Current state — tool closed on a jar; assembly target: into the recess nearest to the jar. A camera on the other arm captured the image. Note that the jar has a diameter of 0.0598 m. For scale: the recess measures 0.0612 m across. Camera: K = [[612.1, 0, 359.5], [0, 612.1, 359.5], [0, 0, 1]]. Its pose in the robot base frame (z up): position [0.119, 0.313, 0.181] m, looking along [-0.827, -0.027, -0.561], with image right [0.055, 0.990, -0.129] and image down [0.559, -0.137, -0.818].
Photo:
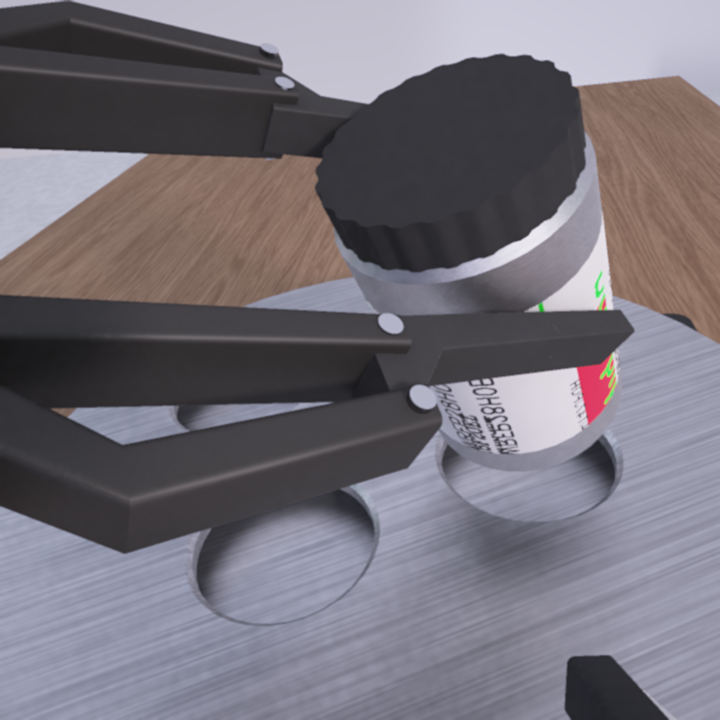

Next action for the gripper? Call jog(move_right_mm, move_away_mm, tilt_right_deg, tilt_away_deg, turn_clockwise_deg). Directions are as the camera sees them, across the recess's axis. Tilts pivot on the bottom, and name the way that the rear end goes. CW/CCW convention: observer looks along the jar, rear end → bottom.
jog(1.8, 6.2, 11, 18, 0)
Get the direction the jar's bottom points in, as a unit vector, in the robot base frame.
[-0.24, 0.27, -0.93]
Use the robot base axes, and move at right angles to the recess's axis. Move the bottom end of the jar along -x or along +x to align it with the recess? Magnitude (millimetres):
-x, 5 mm
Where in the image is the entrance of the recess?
[525, 451]
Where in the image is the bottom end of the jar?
[522, 390]
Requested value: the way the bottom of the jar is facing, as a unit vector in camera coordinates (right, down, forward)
[0.37, 0.59, 0.72]
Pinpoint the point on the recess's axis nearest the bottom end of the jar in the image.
[528, 379]
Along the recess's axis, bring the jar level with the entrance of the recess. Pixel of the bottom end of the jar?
[520, 462]
